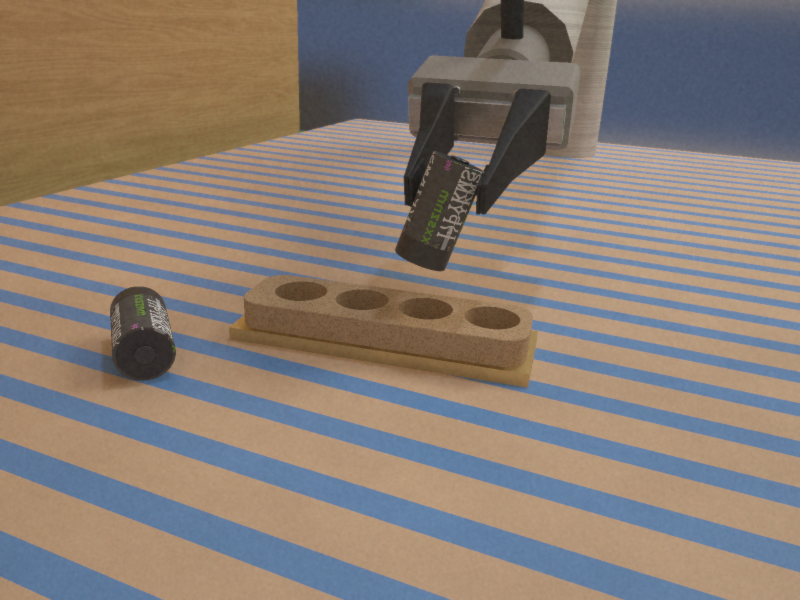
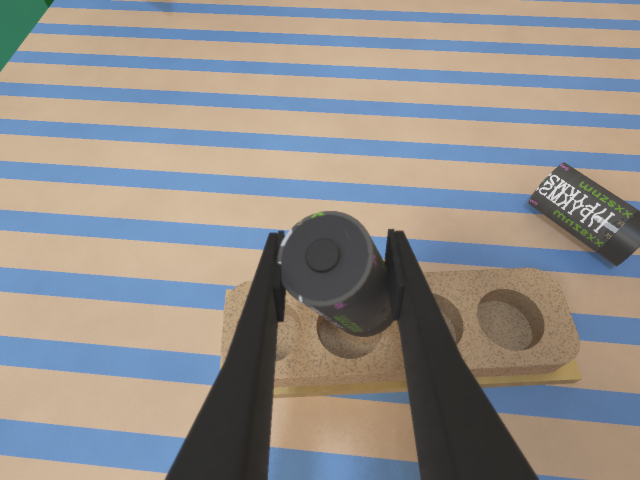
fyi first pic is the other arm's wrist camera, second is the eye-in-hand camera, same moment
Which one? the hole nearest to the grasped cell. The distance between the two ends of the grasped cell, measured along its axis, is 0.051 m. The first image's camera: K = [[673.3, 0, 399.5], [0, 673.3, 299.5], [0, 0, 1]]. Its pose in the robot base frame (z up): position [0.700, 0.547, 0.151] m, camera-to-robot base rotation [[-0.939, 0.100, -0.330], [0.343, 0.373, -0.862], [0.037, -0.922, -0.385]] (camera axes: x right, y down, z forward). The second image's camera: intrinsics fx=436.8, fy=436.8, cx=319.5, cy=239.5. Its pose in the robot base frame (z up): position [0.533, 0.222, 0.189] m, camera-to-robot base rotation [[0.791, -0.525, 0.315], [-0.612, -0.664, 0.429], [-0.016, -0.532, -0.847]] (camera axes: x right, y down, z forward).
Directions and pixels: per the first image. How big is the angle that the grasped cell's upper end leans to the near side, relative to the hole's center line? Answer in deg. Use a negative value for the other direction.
-6
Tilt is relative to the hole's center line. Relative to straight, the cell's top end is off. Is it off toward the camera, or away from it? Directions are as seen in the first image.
away
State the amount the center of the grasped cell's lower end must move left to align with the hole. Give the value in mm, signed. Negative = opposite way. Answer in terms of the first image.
-4
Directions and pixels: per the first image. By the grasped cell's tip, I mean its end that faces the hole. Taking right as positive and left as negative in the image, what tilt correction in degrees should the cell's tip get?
19°
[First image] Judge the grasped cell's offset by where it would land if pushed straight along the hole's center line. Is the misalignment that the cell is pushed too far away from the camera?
Yes
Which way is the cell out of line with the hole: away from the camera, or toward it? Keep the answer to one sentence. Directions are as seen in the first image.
It is out of line away from the camera.
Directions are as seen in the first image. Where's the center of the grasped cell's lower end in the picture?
[419, 260]
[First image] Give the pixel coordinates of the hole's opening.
[425, 308]
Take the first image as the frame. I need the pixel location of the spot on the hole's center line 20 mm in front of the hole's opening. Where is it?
[427, 270]
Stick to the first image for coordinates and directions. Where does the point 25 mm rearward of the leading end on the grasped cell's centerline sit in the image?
[439, 211]
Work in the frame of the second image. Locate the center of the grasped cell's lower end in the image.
[364, 300]
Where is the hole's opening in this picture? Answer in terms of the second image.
[349, 326]
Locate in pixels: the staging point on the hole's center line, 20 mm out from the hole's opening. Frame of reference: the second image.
[351, 306]
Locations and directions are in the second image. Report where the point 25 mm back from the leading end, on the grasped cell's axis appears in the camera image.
[347, 282]
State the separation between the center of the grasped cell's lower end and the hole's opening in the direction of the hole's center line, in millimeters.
24
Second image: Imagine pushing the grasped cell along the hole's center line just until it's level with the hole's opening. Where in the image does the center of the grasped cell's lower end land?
[359, 325]
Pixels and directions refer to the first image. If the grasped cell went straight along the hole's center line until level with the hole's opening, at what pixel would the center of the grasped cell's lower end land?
[417, 307]
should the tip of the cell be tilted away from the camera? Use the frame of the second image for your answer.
no
